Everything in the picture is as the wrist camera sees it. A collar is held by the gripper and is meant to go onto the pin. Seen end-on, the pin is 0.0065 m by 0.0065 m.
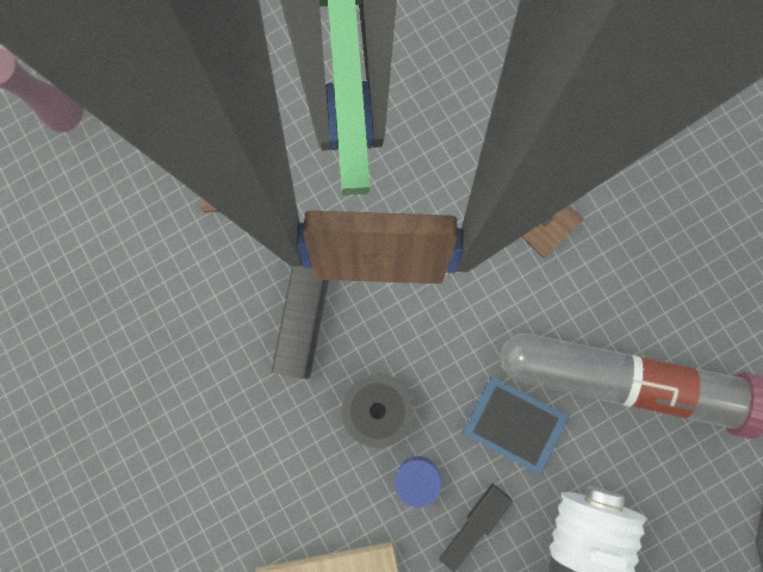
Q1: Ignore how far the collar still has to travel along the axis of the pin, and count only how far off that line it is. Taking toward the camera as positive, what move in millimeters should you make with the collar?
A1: 2.0 mm

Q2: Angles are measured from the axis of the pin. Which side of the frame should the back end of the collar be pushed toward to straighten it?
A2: Right

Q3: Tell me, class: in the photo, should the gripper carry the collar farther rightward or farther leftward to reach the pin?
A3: It should carry it farther leftward.

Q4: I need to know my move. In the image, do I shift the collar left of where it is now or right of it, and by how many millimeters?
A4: Left of it, 4.8 mm

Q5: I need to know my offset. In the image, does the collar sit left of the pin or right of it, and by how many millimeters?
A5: Right of it, 4.8 mm

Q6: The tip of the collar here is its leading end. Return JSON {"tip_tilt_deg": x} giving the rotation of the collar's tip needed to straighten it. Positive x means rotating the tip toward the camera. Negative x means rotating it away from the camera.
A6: {"tip_tilt_deg": 12}

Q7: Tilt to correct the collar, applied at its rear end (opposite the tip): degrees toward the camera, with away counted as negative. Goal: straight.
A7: -12°

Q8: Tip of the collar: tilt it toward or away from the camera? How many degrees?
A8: Toward, 12°

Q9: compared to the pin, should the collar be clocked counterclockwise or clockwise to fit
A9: clockwise

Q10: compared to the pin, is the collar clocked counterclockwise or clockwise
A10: counterclockwise
